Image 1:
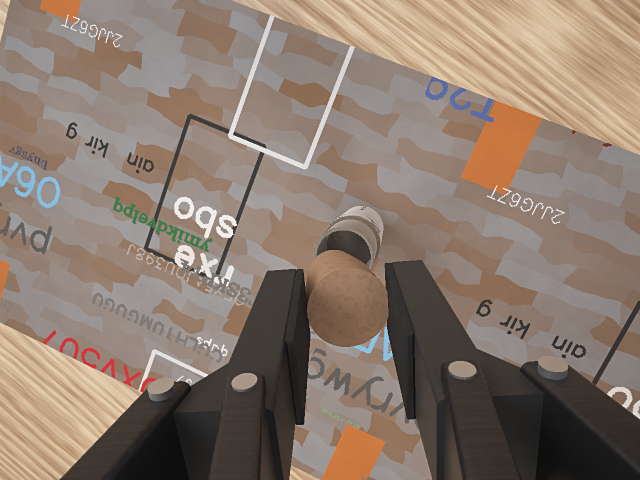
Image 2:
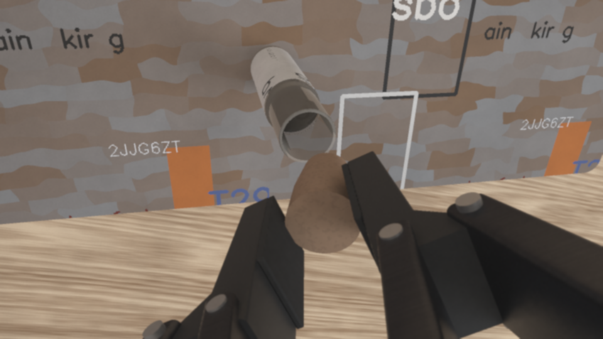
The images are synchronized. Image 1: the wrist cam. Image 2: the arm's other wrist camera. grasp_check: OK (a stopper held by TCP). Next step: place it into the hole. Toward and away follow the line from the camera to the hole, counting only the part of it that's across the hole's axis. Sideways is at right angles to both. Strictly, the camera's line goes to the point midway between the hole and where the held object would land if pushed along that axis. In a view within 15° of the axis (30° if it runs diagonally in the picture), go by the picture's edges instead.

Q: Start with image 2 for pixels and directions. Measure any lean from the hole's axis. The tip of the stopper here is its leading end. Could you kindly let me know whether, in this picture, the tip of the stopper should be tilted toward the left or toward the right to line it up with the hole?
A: The tip should be tilted toward the left.
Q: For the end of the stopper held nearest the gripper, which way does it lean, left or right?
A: left
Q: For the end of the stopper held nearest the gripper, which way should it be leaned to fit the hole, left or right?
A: right
